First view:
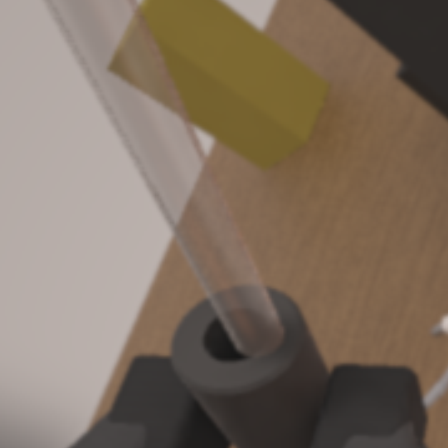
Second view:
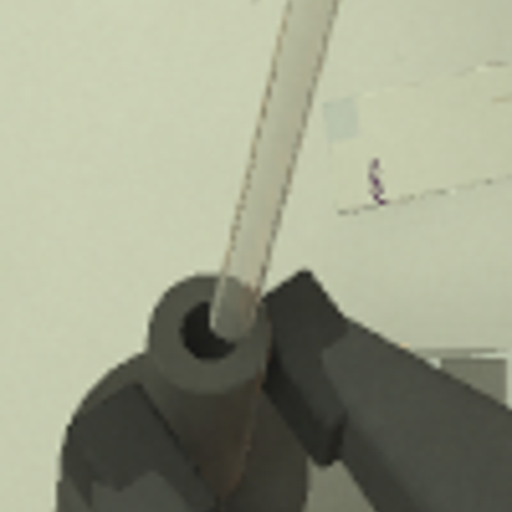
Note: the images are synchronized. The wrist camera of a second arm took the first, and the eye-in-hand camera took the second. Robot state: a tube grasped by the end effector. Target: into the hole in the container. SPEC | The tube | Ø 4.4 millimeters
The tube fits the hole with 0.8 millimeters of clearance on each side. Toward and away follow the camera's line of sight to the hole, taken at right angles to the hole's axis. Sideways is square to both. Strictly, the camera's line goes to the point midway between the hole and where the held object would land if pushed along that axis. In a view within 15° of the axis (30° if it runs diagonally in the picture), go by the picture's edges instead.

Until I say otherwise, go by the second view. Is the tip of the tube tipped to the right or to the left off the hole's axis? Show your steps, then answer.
Tip at x=231, y=319
50 mm back along its center line: x=301, y=46
If it were straight, that would be at x=282, y=58
The difference has a component of 17.0 px to the right
At about 11.68 px/mm, that's 17.0 / 11.68 = 1.5 mm
Its tail end leans asin(1.5 / 50) = 2° that way, so its tip points to the left
So: left
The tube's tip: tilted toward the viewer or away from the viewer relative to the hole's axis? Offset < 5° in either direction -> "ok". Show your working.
If it were straight, the tube would be seen about 25° from end-on
It's seen about 27° from end-on
Its tail end leans 27 - 25 = 2° away from the viewer, so its tip points toward the viewer
So: ok
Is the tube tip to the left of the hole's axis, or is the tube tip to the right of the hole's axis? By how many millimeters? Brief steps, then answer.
Tip at x=231, y=319, hole at x=210, y=330
Gap along the axis ≈ 0.2 mm
Pushed straight in, it lands at x=231, y=320
Its miss has a component of 18.3 px to the right
Scale that way ≈ 9.96 px/mm
Offset = 18.3 / 9.96 = 1.8 mm
So: right, 1.8 mm
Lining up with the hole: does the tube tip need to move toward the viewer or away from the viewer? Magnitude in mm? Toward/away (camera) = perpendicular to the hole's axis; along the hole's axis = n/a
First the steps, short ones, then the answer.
The second view: tip at x=231, y=319, hole at x=210, y=330
The first view: tip at x=259, y=336, hole at x=236, y=334
Let g be the gap along the axis, d the offset away from the second view's camera, and s the offset to the right in the second view
s ≈ 1.8 mm
In the second view it looks 1.4 mm out along the axis: 0.41 g + 0.91 d - 0.01 s = 1.4
In the first view it looks -1.0 mm out along the axis: 0.68 g + 0.09 d - 0.73 s = -1.0
Solving: g = 0.3 mm, d = 1.4 mm
So: toward, 1.4 mm
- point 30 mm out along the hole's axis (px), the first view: x=36, y=7
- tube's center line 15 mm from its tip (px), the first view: x=196, y=211
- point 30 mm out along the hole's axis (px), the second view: x=237, y=185
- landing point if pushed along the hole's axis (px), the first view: x=260, y=338
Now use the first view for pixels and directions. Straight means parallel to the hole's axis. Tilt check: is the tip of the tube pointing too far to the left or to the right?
left
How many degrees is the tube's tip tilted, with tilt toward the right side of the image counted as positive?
-2°
